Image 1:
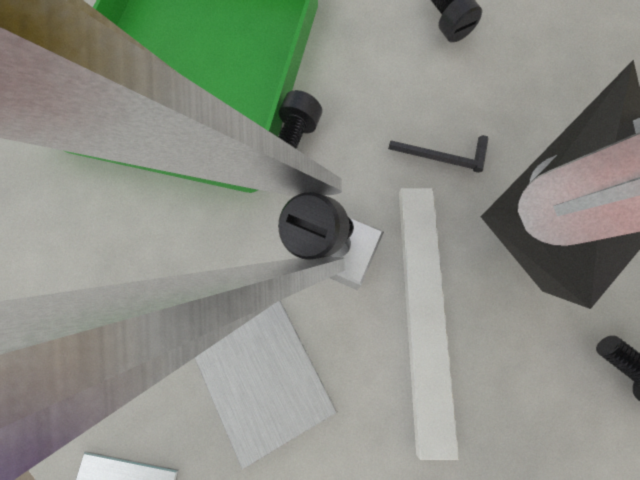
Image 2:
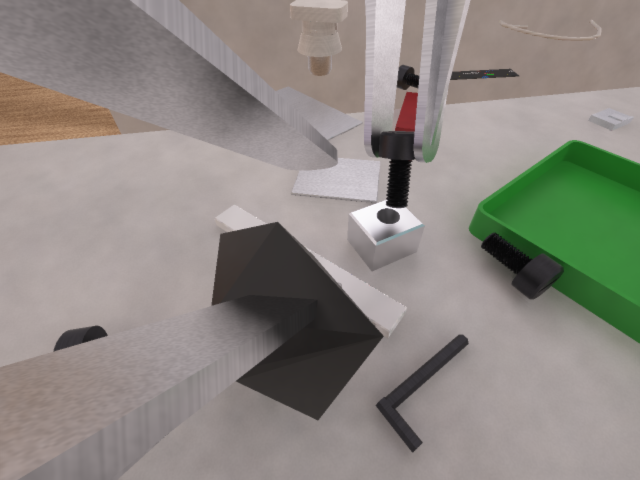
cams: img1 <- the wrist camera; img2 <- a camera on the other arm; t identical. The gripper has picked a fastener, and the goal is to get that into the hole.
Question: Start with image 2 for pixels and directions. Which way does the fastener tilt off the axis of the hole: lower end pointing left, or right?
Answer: Right
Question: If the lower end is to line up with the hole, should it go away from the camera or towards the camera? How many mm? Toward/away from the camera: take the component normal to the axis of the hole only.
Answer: 3 mm away
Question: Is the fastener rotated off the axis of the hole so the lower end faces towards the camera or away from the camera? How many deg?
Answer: 25.1 deg towards
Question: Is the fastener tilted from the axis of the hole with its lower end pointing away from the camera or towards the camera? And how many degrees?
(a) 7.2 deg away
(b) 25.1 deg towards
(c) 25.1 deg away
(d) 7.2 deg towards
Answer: b
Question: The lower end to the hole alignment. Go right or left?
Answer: Left
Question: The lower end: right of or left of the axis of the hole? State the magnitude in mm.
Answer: 3 mm right
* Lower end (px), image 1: [341, 227]
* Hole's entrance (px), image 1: [336, 243]
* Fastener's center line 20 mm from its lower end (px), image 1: [325, 226]
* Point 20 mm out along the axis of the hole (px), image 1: [337, 232]
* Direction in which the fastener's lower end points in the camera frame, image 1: [0.36, -0.02, 0.93]
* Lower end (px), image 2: [396, 205]
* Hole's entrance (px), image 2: [388, 215]
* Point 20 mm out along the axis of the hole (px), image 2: [393, 188]
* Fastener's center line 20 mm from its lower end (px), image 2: [399, 168]
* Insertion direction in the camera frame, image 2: [0.02, 0.68, 0.73]
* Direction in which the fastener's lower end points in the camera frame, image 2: [-0.01, 0.93, 0.37]
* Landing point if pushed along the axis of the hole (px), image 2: [393, 221]
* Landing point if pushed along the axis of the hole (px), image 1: [340, 234]
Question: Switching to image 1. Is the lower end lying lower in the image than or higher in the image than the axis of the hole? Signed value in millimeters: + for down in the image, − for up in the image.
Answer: -4
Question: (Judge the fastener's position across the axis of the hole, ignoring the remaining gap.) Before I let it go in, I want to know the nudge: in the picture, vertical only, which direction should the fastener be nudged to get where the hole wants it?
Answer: Down
